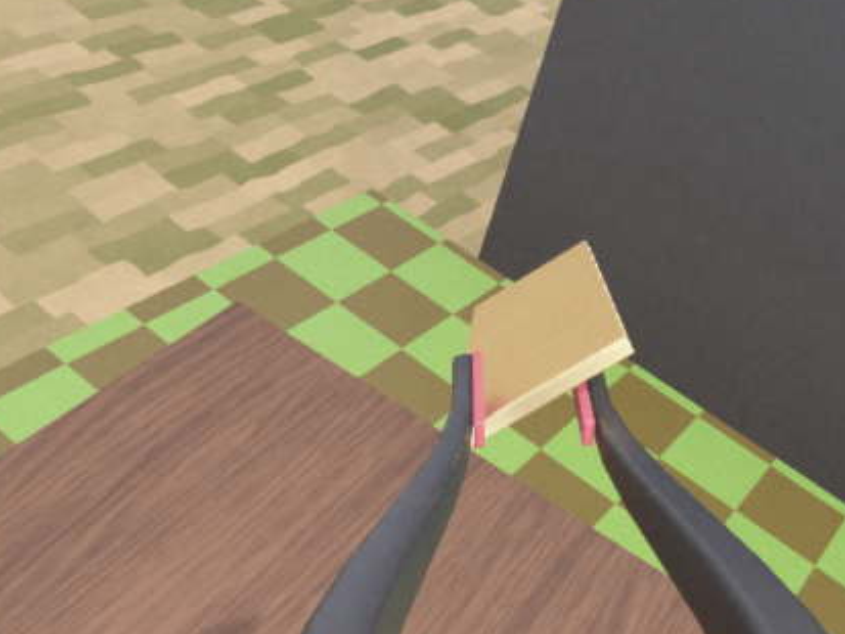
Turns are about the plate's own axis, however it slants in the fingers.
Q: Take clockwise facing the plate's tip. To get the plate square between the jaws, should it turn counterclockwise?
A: yes
